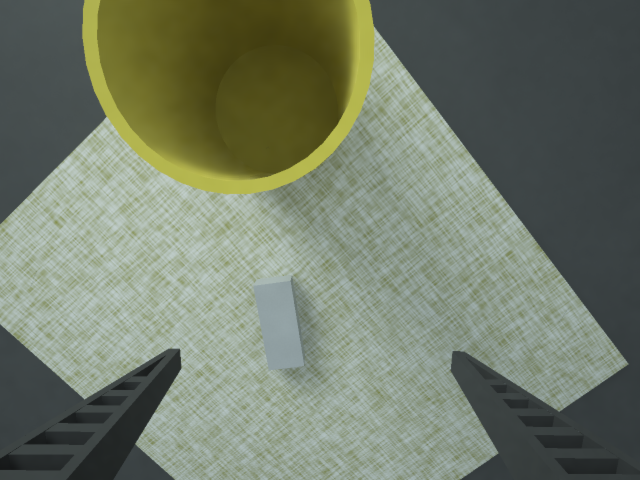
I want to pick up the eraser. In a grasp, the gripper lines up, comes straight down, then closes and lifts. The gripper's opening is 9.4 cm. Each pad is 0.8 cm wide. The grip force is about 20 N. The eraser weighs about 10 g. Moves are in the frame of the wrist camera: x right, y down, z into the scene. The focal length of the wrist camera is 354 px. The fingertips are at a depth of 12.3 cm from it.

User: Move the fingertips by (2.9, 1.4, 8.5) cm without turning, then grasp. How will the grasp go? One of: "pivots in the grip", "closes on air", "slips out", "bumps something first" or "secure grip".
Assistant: bumps something first

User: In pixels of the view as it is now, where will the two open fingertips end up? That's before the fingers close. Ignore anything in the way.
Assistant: (286, 334) and (446, 335)

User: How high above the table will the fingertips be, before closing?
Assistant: 0.7 cm
